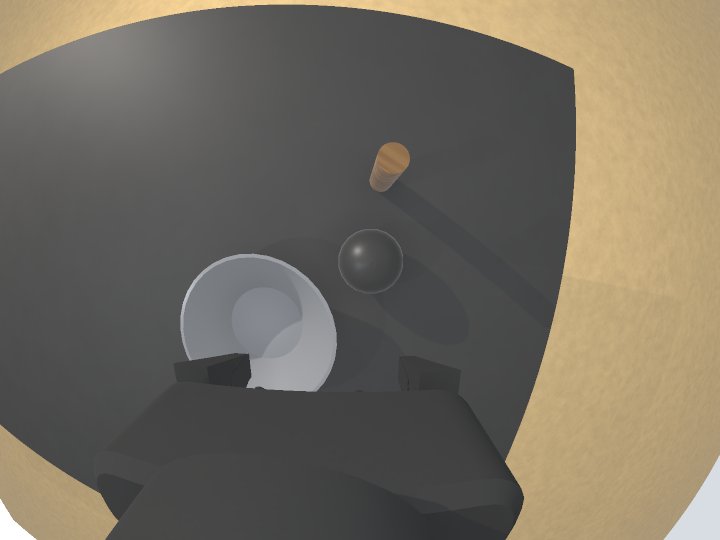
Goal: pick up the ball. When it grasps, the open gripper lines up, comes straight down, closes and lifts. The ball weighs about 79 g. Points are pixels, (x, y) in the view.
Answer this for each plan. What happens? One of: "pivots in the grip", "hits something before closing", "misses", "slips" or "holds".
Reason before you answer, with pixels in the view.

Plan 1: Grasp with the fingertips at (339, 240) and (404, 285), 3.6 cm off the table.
Way in: clear.
The fingers overlap it by 2.7 cm from their tips.
Width at the pads: 6.1 cm
Once gripped, the pads press on it about 10° from head-on.
Weight: about 79 g
Center of mass: (370, 261), 0.0 cm horizontally from the middle of where it's gripped
The pads can hold that.
Answer: holds
